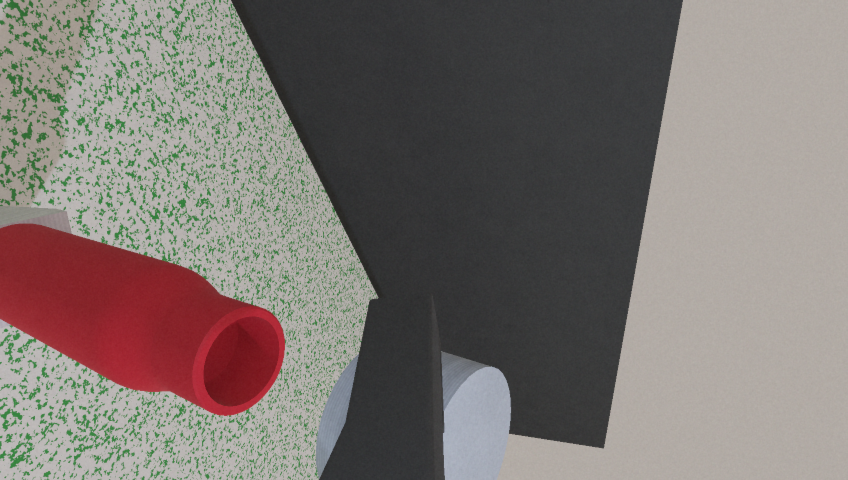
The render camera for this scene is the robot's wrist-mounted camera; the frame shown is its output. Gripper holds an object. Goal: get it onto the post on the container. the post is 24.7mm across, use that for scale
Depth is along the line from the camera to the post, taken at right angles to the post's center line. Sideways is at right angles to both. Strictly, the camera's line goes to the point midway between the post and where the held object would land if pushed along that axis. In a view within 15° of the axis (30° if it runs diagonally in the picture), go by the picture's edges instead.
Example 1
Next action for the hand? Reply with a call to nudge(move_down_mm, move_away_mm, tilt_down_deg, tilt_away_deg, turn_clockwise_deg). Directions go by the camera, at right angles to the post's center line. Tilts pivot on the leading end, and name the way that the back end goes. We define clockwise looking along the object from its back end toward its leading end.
nudge(-0.4, 0.3, 0, 0, 0)

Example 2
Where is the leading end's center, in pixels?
(373, 417)

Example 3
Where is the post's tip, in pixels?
(243, 361)

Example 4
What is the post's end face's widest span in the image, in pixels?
112 px

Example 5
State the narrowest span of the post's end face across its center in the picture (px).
79 px

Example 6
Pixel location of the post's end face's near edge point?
(204, 344)

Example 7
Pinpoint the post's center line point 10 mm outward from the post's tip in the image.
(274, 373)

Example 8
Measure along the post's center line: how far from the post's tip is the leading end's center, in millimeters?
37.9 mm

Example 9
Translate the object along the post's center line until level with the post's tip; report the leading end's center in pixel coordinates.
(242, 362)

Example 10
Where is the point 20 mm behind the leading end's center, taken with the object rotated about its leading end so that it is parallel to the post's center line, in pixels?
(467, 455)

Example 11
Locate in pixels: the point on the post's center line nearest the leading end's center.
(375, 415)
